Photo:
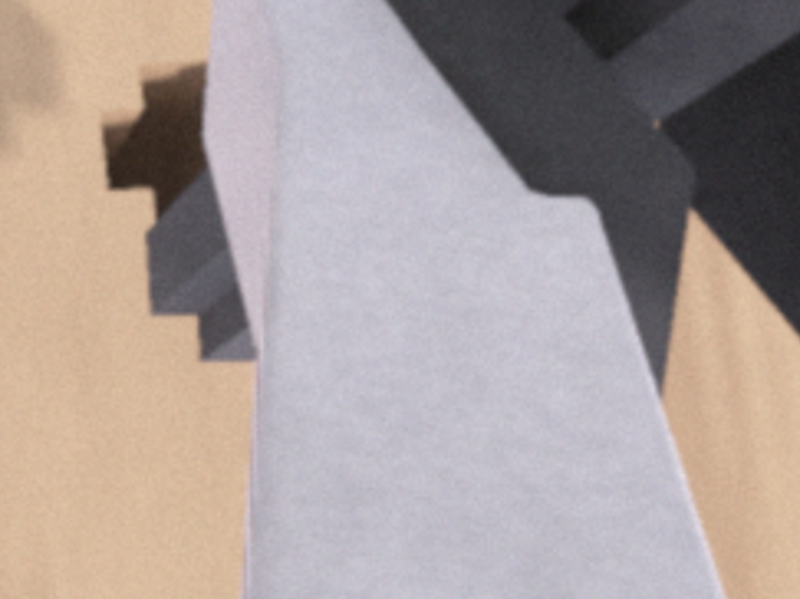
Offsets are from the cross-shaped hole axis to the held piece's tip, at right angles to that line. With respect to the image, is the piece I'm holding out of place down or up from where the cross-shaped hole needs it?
down
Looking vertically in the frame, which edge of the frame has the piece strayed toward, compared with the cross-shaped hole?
The bottom edge
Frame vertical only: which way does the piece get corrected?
Toward the top
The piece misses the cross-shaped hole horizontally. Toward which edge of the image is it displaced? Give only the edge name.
right
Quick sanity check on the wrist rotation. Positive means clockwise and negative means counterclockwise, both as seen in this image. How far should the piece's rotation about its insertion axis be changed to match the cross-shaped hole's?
-3°
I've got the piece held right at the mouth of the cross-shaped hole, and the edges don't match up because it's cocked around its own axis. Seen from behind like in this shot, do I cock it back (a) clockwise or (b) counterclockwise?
b
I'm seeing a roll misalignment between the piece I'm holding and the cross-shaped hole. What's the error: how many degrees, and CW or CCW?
3° CW
